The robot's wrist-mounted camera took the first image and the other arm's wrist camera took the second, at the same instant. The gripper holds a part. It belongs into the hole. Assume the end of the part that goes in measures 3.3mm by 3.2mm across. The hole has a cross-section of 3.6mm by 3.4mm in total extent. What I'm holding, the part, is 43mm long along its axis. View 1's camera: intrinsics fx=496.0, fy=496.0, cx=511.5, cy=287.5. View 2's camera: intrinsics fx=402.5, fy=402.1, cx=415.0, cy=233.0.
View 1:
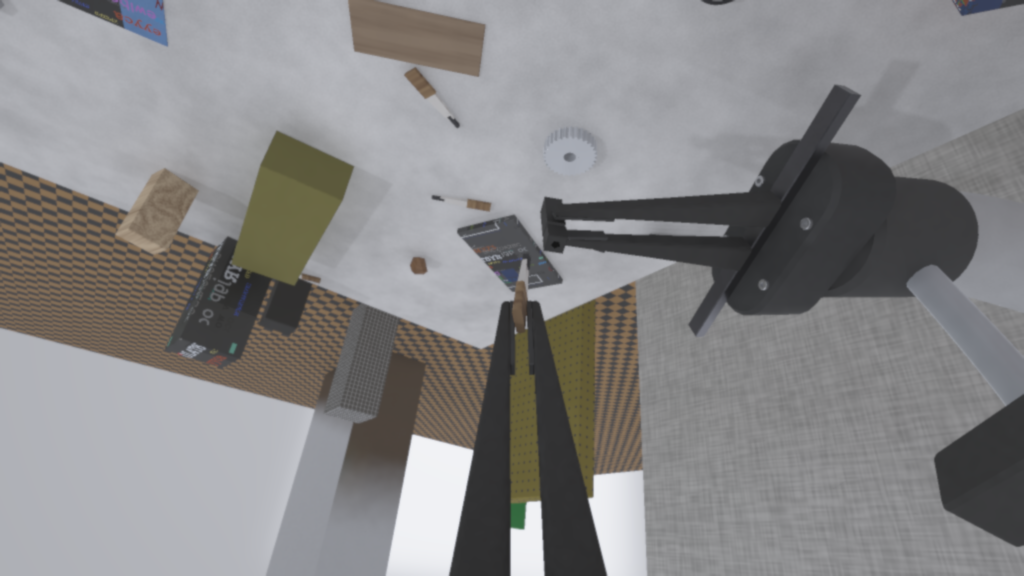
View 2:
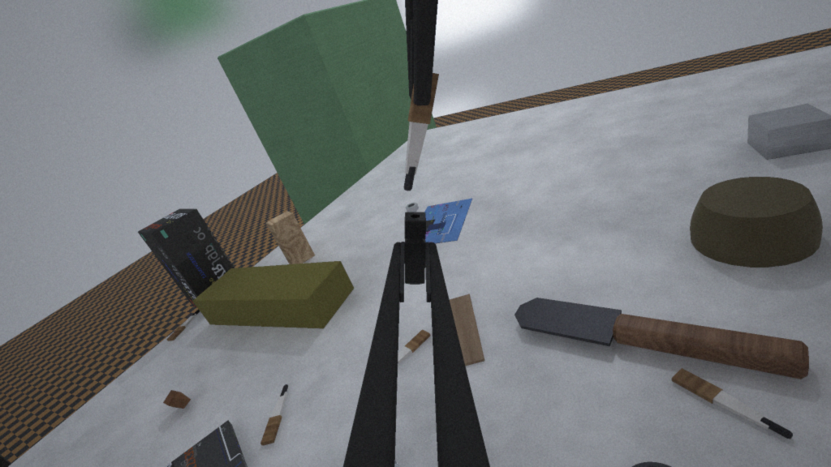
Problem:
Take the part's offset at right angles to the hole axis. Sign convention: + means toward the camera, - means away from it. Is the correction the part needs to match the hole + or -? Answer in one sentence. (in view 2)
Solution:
The correction is +.
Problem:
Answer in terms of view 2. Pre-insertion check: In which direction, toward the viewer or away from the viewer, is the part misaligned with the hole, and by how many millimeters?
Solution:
Away from the viewer, 10.9 mm
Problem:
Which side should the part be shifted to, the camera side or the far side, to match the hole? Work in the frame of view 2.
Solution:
The camera side, 10.9 mm.
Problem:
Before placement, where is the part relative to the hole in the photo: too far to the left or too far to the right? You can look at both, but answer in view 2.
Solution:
It's too far to the left.
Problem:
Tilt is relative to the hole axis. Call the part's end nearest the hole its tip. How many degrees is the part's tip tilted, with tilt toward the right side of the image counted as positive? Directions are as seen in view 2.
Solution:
-9.4°
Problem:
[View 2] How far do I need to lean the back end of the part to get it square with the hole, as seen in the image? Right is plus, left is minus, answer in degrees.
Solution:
-9.4°
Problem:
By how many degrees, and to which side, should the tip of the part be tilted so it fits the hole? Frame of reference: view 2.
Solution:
9.4° to the right
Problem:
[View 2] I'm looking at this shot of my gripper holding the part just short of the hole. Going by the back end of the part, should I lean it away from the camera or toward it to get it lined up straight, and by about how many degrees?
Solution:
Toward the camera, 6.7°
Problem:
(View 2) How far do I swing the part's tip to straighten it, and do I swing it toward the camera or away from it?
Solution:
6.7°, away from the camera
